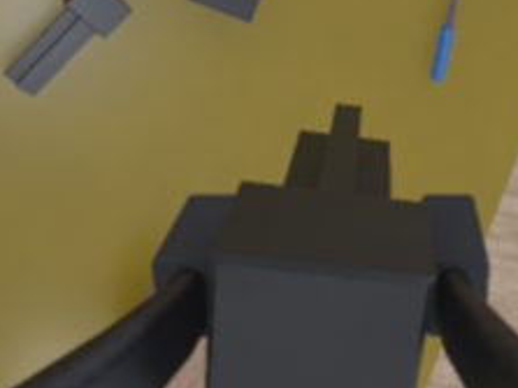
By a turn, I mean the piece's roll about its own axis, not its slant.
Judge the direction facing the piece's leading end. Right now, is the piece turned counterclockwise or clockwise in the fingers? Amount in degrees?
8° counterclockwise
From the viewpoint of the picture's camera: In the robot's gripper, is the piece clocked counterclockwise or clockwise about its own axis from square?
Clockwise
